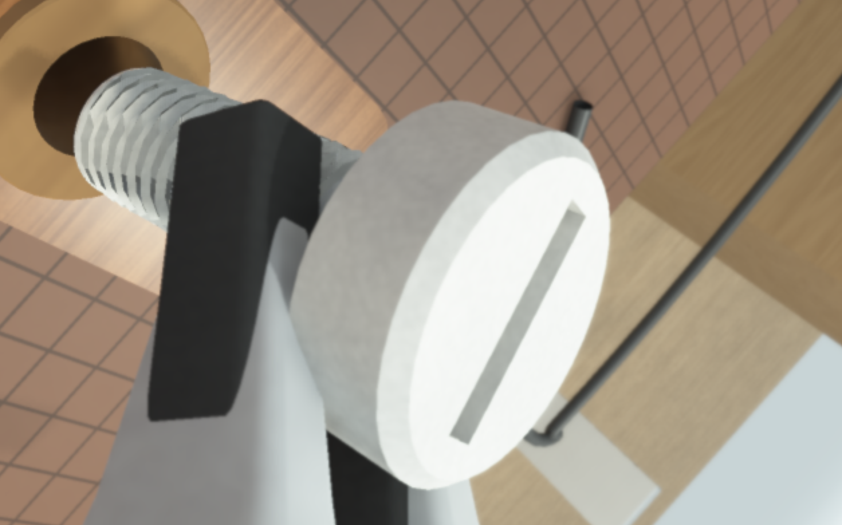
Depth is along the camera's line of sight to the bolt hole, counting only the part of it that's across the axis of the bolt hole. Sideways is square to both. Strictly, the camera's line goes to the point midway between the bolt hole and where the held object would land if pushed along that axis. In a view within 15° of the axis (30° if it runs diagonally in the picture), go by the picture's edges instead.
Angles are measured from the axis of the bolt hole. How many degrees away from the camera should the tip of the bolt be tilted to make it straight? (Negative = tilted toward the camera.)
-4°
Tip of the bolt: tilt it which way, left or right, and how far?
15° to the right
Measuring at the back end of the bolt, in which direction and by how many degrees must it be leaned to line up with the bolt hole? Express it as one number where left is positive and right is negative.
+15°
